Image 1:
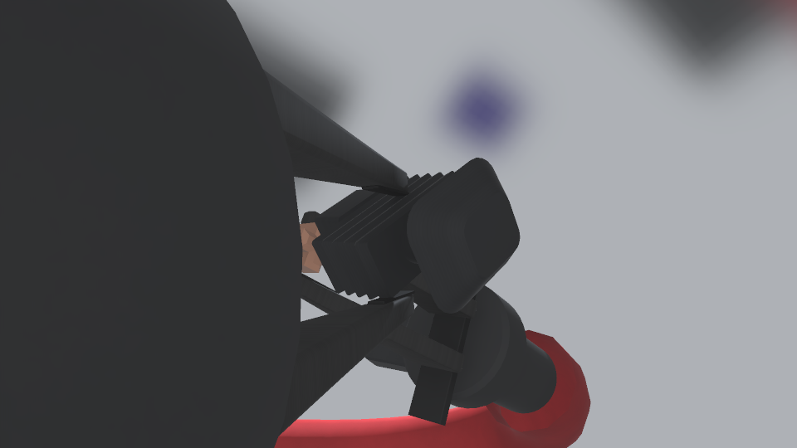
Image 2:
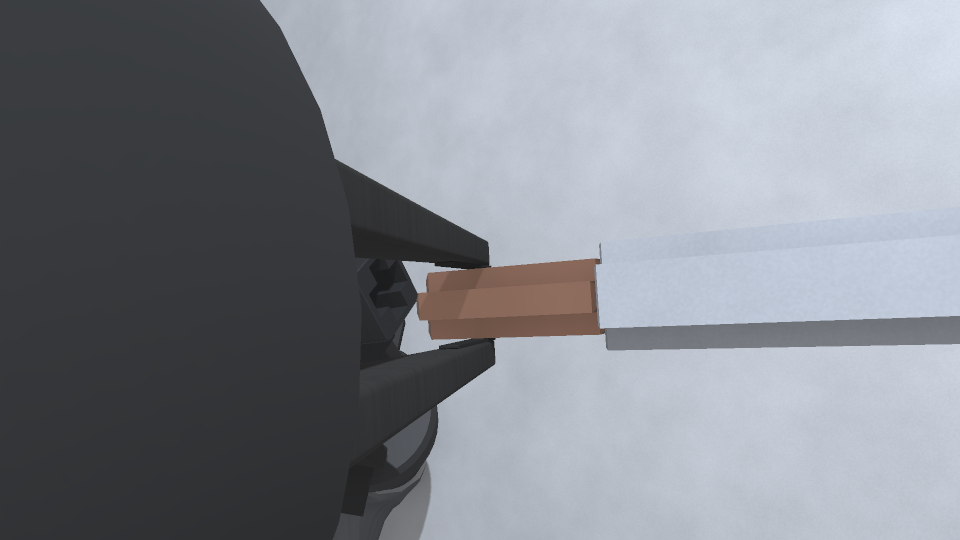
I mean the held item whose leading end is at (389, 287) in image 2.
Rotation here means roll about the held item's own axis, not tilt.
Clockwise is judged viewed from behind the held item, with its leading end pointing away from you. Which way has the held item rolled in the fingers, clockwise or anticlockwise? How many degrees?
Anticlockwise, 29°
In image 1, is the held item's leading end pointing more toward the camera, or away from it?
Away
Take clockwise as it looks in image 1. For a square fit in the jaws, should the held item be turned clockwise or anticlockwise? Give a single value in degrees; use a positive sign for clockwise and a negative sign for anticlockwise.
29
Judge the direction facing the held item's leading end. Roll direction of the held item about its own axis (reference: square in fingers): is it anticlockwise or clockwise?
Clockwise
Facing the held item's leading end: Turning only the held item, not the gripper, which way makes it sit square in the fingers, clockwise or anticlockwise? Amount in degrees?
Anticlockwise, 29°
